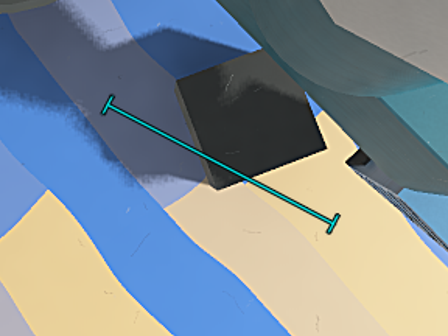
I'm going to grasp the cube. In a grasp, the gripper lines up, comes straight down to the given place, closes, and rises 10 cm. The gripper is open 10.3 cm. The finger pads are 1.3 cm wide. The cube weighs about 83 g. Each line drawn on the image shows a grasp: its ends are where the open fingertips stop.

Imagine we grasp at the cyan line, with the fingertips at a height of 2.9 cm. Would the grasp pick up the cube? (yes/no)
no
